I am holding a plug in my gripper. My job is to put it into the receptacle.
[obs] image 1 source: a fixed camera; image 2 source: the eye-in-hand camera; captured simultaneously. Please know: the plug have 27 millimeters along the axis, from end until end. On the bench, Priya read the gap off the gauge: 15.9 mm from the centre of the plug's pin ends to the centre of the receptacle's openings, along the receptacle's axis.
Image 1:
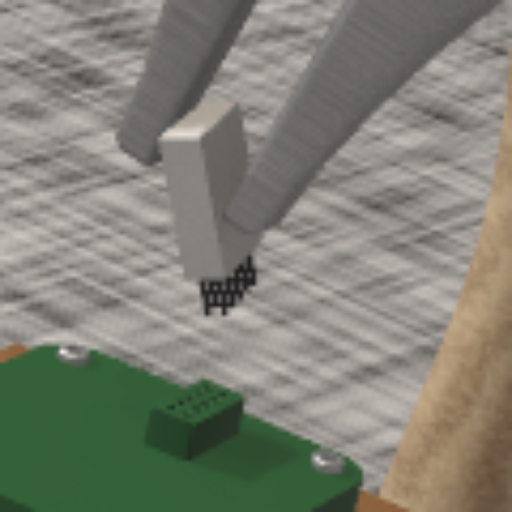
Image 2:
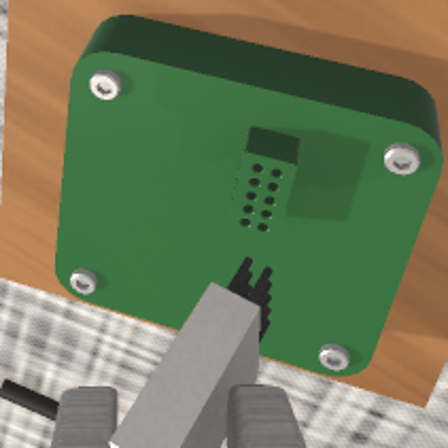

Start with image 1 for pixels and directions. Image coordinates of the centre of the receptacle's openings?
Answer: (198, 400)

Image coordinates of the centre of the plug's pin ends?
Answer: (231, 299)

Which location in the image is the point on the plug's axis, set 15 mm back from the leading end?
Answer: (213, 197)

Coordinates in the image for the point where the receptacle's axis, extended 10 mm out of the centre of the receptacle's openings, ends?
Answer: (213, 335)

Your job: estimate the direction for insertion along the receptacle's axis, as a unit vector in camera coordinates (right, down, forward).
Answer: [-0.17, 0.92, 0.35]

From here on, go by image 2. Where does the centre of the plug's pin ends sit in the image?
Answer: (258, 291)

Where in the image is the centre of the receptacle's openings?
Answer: (260, 198)

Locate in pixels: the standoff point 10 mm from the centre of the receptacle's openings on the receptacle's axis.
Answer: (252, 253)

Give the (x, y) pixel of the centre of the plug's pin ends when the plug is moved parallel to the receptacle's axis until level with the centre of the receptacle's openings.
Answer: (271, 200)

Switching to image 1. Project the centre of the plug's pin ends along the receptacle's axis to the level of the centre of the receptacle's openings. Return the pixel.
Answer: (208, 404)

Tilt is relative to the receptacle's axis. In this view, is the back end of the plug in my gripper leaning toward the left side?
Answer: Yes

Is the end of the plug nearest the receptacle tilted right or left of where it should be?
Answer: right

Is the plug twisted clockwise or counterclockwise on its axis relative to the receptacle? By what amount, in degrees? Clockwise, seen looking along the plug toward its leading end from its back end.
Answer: 7.0° counterclockwise

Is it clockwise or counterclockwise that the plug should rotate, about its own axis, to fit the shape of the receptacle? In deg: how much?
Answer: 7.0° clockwise

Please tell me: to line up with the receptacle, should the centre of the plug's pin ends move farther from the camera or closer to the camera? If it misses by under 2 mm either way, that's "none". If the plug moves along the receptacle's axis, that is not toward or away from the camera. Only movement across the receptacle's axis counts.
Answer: none
